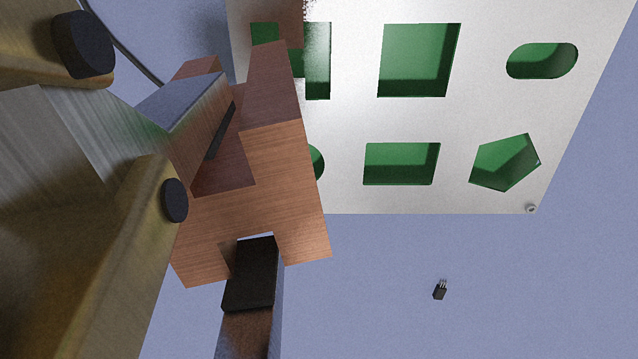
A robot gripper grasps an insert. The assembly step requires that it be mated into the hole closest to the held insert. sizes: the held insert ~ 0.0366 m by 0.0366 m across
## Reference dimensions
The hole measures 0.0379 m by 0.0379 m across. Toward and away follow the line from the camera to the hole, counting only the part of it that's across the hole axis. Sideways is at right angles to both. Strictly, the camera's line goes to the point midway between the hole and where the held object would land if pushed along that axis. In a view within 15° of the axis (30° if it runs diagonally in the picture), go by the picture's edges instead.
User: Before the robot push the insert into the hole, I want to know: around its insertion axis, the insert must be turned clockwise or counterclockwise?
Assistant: Clockwise

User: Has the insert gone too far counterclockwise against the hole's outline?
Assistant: Yes

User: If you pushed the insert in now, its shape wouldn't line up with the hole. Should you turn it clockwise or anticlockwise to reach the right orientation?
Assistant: Turn it clockwise.

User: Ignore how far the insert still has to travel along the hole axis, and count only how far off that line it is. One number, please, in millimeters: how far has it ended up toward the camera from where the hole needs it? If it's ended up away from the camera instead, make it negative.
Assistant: -5.4 mm

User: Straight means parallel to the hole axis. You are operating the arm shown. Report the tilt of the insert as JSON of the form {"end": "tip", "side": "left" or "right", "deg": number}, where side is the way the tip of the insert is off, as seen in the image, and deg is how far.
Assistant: {"end": "tip", "side": "left", "deg": 6}

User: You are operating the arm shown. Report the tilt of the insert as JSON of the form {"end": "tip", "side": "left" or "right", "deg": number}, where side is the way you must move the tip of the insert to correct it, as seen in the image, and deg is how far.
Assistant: {"end": "tip", "side": "right", "deg": 6}

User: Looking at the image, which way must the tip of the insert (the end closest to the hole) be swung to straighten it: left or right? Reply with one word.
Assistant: right

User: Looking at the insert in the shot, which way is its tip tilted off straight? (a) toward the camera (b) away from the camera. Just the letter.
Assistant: b

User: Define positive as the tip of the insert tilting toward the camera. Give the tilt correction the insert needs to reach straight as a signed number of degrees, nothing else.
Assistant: 4

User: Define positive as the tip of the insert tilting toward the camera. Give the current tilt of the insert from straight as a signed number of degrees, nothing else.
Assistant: -4

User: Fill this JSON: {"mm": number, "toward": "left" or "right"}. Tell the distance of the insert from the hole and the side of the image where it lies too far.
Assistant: {"mm": 12.7, "toward": "left"}

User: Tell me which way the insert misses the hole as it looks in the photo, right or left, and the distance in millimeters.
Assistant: Left, 12.7 millimeters
